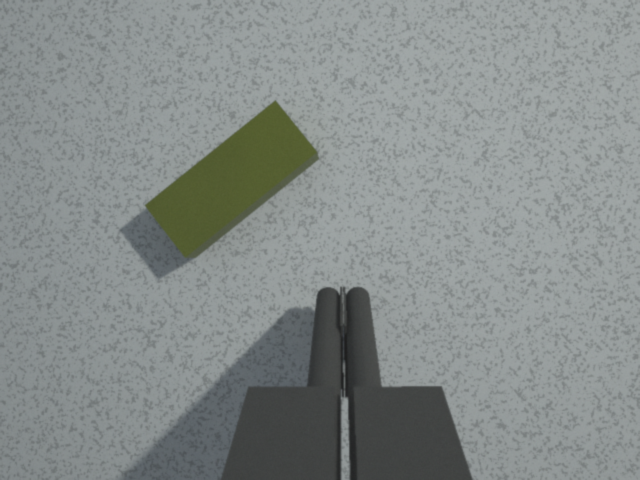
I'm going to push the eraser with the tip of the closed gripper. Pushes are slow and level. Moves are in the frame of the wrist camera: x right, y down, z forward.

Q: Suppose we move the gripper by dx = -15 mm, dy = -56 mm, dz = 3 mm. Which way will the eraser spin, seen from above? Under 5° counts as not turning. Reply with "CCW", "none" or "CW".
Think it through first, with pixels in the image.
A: The push goes from (343, 318) to (294, 136).
In the image, it goes mostly up.
The center of mass is at (234, 181).
The push's line passes right of the center of mass.
Pushing up, right of the center of mass, turns it counterclockwise.
Answer: CCW

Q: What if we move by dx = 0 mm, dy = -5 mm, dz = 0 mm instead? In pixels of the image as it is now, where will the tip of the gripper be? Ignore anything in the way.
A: (343, 301)
